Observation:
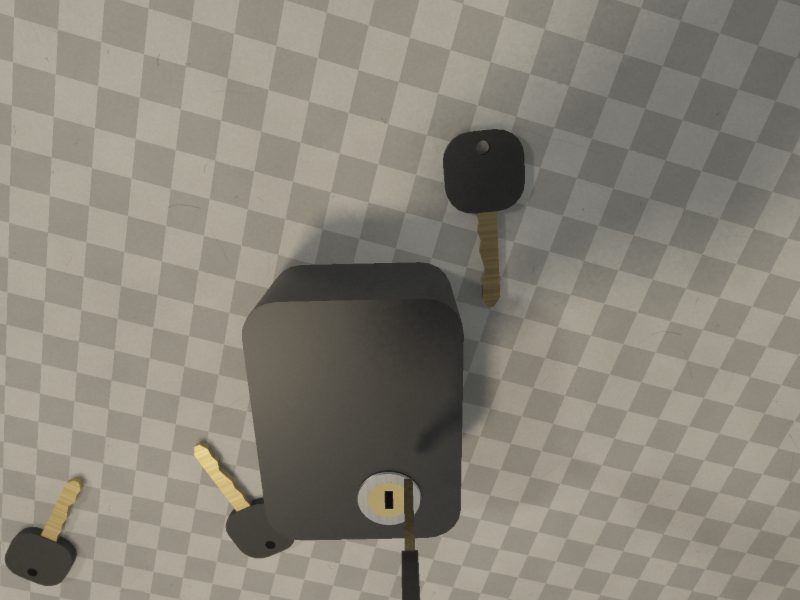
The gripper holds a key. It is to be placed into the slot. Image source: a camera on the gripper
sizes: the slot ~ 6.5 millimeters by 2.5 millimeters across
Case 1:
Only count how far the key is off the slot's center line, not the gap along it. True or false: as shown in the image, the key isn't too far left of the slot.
True
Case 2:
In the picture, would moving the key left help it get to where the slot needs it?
Yes
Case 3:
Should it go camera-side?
No.
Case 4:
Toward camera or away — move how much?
12.5 mm away from the camera.
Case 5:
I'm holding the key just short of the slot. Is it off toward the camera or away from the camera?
It's off toward the camera.
